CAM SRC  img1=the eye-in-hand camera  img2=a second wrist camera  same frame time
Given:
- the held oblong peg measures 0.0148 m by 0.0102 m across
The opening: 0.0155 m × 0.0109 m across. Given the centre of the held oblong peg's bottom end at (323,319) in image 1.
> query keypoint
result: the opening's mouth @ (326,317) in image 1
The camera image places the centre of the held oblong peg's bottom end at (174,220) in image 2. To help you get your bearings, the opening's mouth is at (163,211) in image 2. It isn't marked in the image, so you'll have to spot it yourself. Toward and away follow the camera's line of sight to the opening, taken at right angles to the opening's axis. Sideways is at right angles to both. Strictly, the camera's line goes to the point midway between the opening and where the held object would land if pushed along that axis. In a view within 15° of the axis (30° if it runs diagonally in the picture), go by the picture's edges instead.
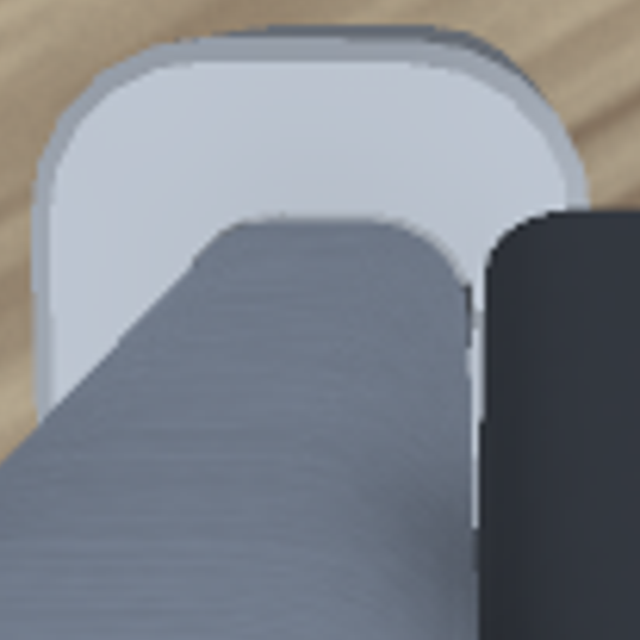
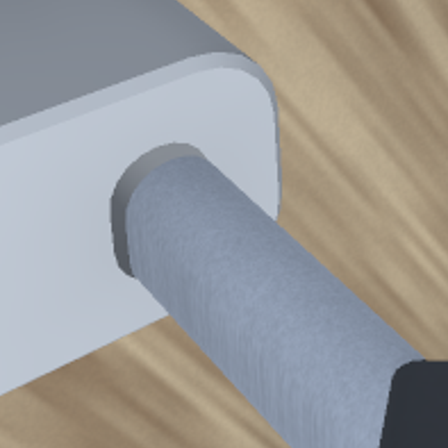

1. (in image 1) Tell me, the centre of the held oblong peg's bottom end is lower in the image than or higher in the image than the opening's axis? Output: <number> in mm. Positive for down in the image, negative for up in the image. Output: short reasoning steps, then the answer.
Tip at (323,319), opening at (326,317)
Gap along the axis ≈ 2.0 mm
Pushed straight in, it lands at (326,314)
Its miss has a component of 3.3 px up in the image
Scale that way ≈ 19.01 px/mm
Offset = 3.3 / 19.01 = 0.2 mm
Final answer: -0.2
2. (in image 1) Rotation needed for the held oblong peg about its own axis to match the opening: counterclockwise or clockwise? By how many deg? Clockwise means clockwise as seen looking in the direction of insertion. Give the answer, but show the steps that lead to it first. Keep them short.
Across its tip, its midline runs from (181,318) to (466,321)
Matched to the opening, that would run from (181,318) to (466,321)
So it's rolled about 0°
Final answer: 0°
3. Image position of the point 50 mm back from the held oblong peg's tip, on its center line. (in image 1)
(227,560)
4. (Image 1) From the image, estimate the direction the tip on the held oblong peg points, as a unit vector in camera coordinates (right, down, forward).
[0.01, -0.21, 0.98]
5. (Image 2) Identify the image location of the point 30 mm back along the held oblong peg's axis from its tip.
(342,389)
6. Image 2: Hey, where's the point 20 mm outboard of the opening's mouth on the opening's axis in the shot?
(267,316)
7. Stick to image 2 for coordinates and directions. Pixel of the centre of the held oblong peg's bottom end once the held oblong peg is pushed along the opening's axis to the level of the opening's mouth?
(164,211)
